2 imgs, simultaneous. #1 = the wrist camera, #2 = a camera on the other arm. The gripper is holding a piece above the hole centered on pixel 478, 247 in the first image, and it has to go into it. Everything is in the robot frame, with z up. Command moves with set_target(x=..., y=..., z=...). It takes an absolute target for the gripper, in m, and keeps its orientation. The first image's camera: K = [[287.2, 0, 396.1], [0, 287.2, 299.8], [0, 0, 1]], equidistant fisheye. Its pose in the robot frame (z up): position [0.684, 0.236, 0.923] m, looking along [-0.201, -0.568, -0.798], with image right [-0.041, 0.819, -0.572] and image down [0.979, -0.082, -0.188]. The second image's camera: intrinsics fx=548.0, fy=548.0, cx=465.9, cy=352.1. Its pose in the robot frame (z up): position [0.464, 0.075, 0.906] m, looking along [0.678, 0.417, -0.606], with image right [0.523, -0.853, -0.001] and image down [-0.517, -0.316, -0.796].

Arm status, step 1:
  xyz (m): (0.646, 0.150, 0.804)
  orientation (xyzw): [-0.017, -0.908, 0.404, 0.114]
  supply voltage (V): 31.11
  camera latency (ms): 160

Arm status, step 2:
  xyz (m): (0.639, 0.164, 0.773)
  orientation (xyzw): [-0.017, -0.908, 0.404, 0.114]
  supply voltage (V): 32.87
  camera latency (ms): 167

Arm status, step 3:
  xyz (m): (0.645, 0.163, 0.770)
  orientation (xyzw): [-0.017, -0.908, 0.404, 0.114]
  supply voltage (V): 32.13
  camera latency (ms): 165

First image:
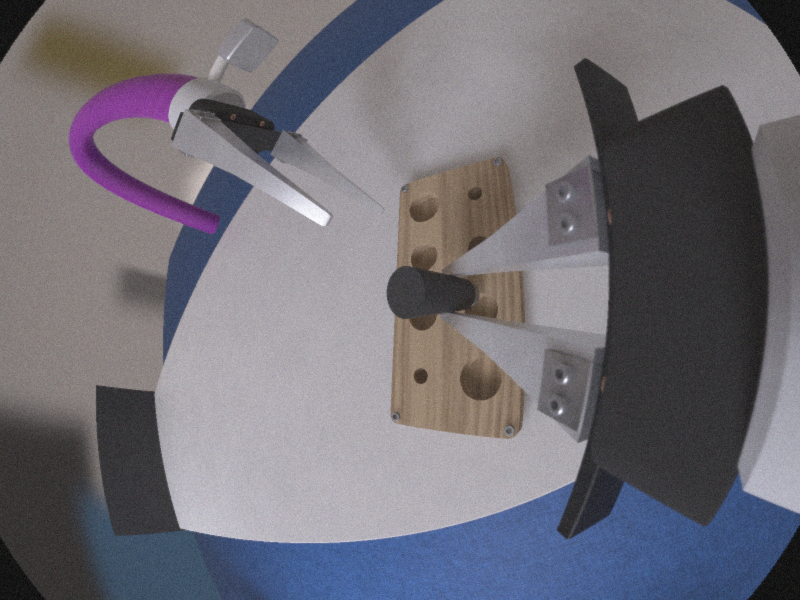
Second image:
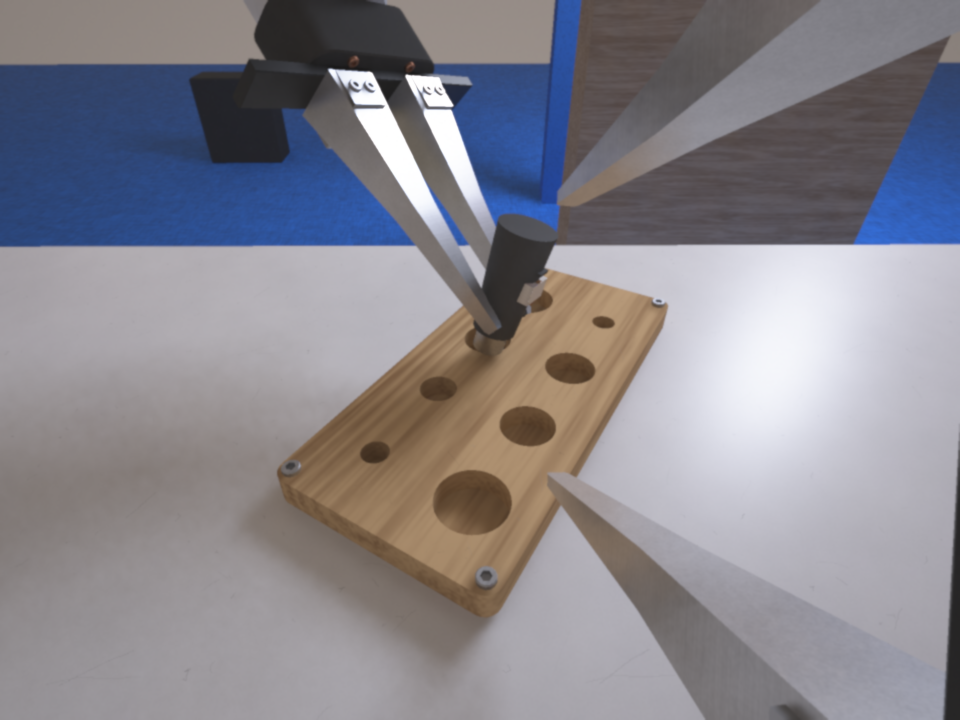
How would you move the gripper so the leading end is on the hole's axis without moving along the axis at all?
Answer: set_target(x=0.612, y=0.169, z=0.770)

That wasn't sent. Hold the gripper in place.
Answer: set_target(x=0.645, y=0.163, z=0.770)

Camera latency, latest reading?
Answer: 165 ms

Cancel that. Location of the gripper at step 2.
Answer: (0.639, 0.164, 0.773)

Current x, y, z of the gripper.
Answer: (0.645, 0.163, 0.770)
